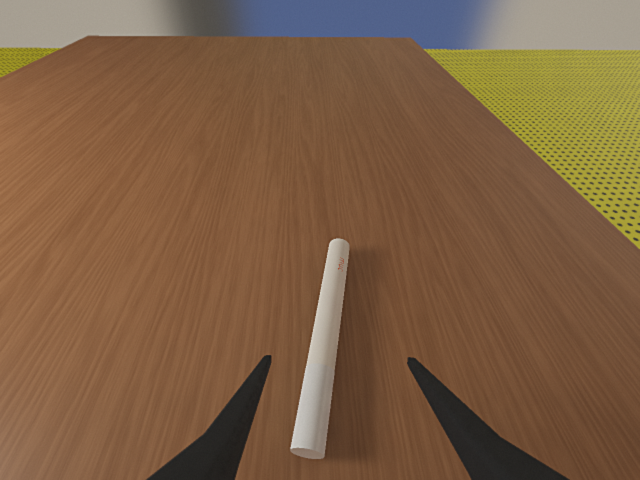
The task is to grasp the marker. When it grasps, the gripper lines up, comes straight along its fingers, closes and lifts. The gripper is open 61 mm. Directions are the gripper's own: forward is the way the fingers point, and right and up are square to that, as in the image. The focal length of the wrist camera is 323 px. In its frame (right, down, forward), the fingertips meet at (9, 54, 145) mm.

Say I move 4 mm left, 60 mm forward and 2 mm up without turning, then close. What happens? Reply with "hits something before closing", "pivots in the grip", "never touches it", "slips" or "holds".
holds

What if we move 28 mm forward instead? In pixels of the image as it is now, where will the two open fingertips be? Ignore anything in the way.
(279, 336) and (393, 338)

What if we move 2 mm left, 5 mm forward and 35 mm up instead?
(269, 279) and (402, 281)

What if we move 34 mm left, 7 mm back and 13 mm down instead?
(188, 393) and (330, 395)
